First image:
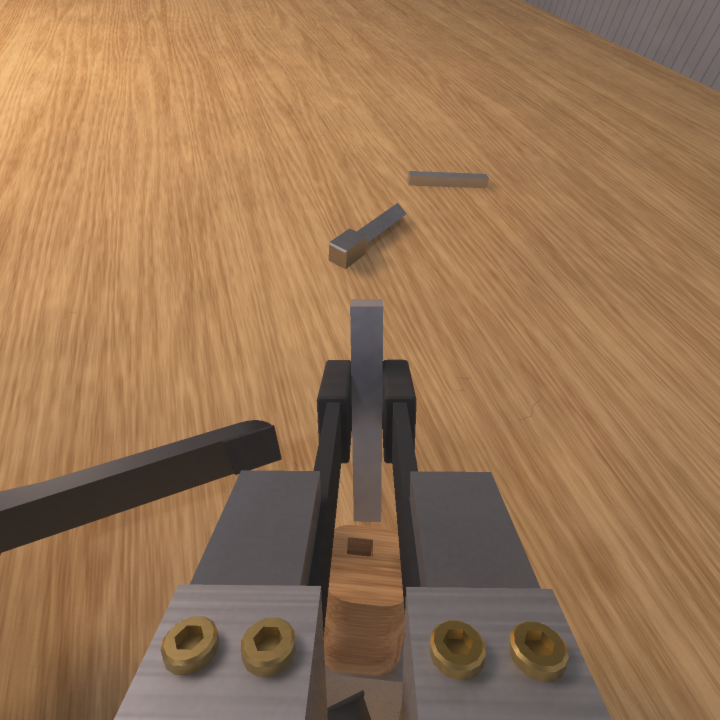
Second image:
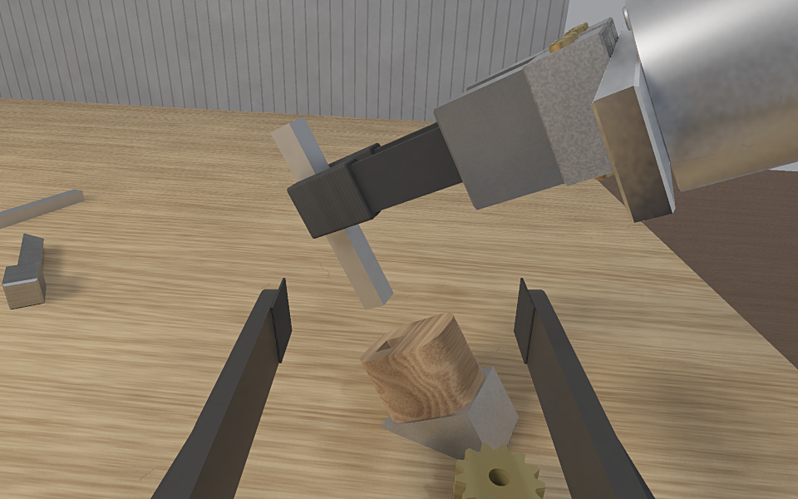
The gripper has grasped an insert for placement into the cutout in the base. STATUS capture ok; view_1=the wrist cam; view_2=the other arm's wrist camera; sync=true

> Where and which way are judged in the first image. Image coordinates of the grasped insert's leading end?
(367, 512)

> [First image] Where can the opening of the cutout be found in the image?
(360, 546)

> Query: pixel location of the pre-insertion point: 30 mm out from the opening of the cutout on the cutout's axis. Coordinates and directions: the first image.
(370, 471)

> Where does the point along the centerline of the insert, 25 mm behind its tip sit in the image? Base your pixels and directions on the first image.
(367, 448)

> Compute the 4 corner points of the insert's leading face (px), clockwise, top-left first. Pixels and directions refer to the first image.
(354, 503), (380, 503), (381, 521), (353, 521)

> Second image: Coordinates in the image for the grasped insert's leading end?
(379, 301)

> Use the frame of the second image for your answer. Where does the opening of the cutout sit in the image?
(389, 343)

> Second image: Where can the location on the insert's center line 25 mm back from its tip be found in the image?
(350, 244)

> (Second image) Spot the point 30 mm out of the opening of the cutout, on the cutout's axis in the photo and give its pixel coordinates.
(354, 276)

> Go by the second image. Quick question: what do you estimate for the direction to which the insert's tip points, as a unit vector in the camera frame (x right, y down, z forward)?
[0.43, 0.86, 0.28]

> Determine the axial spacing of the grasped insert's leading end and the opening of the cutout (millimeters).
17.4

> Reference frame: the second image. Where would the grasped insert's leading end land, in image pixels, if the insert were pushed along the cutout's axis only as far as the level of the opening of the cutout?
(400, 340)

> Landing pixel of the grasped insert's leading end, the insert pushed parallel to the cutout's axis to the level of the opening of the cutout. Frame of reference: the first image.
(361, 556)

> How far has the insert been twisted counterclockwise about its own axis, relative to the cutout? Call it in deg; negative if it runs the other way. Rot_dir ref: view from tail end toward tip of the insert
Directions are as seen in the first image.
0

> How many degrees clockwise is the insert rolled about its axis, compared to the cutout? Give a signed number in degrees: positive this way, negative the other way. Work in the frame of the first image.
0

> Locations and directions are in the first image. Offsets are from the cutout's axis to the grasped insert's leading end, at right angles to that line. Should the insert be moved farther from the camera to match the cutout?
Yes

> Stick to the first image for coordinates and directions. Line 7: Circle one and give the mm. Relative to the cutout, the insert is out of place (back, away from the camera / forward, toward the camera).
Forward, toward the camera, 4.8 mm

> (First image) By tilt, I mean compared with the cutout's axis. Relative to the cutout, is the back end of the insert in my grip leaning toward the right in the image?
No

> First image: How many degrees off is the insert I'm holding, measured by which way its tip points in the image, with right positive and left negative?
7°

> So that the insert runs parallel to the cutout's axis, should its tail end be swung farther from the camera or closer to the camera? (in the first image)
Farther

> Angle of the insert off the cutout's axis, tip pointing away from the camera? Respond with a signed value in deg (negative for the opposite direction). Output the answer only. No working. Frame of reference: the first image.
6

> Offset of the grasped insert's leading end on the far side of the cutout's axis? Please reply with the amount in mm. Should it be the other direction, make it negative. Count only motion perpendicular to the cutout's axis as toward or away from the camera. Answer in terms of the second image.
-2.8

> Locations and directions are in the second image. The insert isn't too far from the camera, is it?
No, it isn't.
